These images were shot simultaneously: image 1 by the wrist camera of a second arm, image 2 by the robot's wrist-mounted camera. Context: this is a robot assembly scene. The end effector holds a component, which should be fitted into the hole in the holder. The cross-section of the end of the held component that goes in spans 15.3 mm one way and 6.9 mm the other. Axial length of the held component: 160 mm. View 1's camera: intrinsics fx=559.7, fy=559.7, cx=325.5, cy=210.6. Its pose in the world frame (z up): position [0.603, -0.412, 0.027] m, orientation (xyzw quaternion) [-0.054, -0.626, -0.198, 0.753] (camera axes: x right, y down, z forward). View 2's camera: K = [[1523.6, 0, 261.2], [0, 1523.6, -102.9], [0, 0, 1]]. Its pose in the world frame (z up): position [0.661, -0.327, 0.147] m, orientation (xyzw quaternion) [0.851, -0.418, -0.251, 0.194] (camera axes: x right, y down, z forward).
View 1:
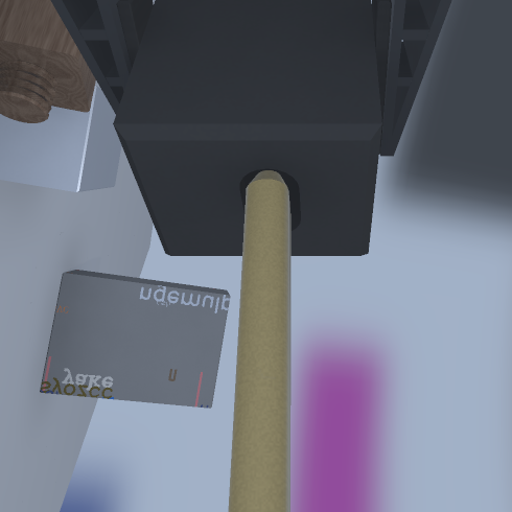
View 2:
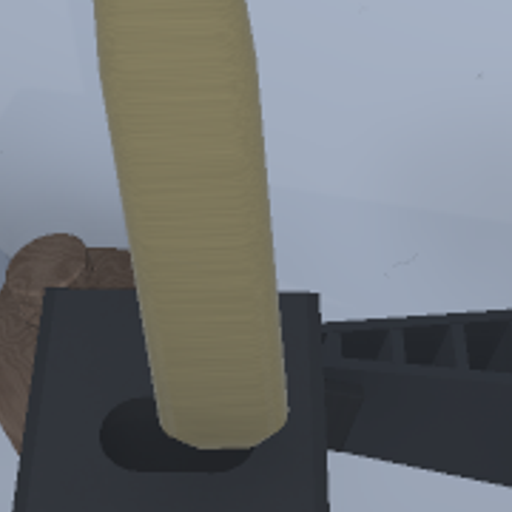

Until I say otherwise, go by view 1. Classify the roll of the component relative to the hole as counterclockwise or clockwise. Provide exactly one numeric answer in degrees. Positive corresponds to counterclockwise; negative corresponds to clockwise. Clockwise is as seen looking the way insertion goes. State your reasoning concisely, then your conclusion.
Across its leading end, its midline runs from (257, 186) to (282, 186)
Matched to the hole, that would run from (257, 186) to (282, 186)
So it's rolled about 0°
So: 0

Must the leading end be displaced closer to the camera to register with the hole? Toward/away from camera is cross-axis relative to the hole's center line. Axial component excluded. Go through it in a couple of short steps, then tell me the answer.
View 1: leading end at (270, 186), hole at (271, 204)
View 2: leading end at (226, 433), hole at (178, 434)
Let g be the gap along the axis, d the offset away from view 1's camera, and s the offset to the right in view 1
s ≈ -0.5 mm
In view 1 it looks -3.0 mm out along the axis: 0.78 g + 0.62 d = -3.0
In view 2 it looks 5.7 mm across the axis (right is positive): -0.99 d - 0.17 s = 5.7
Solving: g = 0.7 mm, d = -5.7 mm
So: No

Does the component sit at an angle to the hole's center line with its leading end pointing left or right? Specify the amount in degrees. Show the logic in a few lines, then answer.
Leading end at (270, 186)
30 mm back along its center line: (265, 357)
If it were straight, that would be at (256, 350)
The difference has a component of 9.3 px right
At about 7.14 px/mm, that's 9.3 / 7.14 = 1.3 mm
Its tail end leans asin(1.3 / 30) = 2° that way, so its leading end points left
So: 2 deg left

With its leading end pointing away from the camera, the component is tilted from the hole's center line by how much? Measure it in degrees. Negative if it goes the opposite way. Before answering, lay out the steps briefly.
If it were straight, the component would be seen about 50° from end-on
It's seen about 55° from end-on
Its tail end leans 55 - 50 = 5° farther from the camera, so its leading end points closer to the camera
So: -5
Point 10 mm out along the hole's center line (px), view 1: (267, 250)
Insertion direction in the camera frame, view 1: [0.00, -0.79, 0.62]
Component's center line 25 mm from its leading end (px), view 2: (208, 297)
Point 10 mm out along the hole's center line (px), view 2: (178, 380)
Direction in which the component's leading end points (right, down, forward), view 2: [0.06, 0.80, 0.59]
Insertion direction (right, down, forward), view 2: [-0.03, 0.82, 0.57]
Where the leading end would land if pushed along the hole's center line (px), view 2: (226, 436)
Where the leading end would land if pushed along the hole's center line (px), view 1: (270, 183)

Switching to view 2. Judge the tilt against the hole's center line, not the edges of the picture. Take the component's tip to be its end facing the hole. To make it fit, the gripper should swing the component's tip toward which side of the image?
Left

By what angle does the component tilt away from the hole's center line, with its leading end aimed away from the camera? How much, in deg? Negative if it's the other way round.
+2
